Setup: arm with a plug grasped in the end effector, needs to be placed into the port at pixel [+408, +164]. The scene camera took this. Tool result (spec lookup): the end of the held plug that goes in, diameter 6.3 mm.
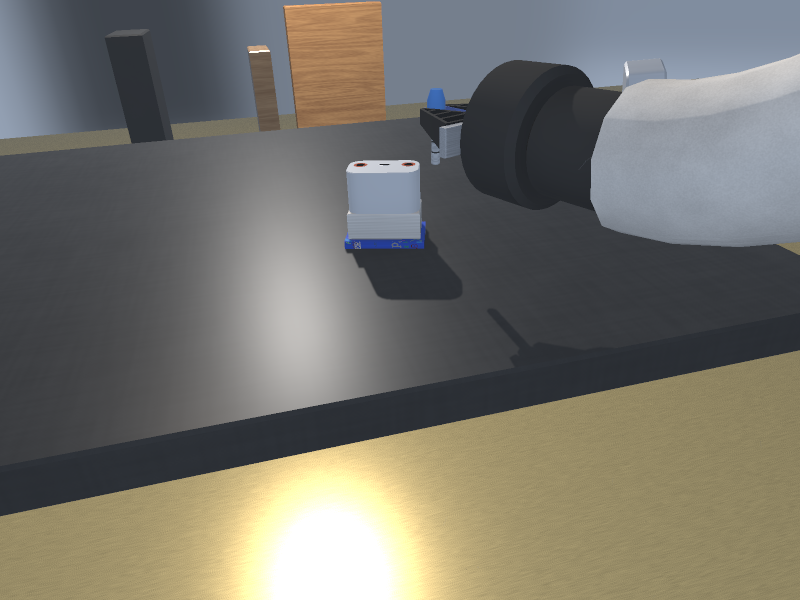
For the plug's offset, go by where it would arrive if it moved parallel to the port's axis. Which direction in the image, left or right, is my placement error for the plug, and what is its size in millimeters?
Right, 20 mm
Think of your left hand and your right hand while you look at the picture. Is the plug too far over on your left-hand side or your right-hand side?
It's too far over on the right-hand side.
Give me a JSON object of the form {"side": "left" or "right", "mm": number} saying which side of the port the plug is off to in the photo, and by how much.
{"side": "right", "mm": 20}
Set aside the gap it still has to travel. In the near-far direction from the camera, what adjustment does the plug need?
Move it farther from the camera.
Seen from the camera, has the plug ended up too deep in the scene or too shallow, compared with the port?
Too shallow
